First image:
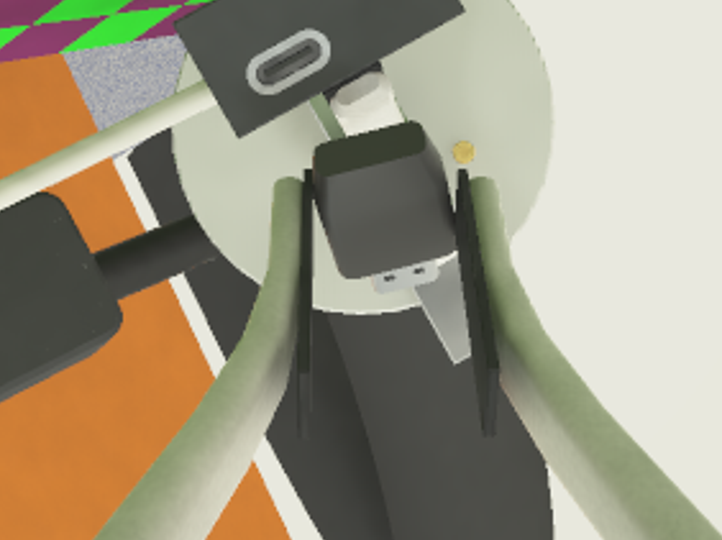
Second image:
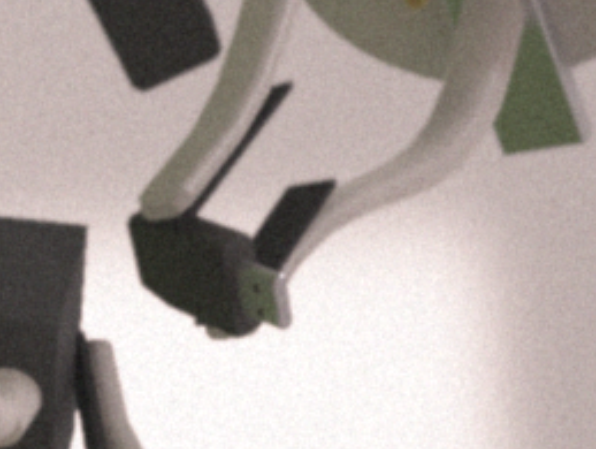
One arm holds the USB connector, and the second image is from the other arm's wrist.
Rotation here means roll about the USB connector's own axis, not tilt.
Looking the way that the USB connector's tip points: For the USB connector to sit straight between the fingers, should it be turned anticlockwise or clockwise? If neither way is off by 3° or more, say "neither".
Clockwise
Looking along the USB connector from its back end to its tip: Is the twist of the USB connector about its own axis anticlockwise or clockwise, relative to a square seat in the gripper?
Anticlockwise
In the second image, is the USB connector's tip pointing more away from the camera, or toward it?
Toward
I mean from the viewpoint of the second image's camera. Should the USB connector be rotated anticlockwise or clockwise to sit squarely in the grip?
Anticlockwise
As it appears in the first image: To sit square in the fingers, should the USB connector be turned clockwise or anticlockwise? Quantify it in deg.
10° clockwise
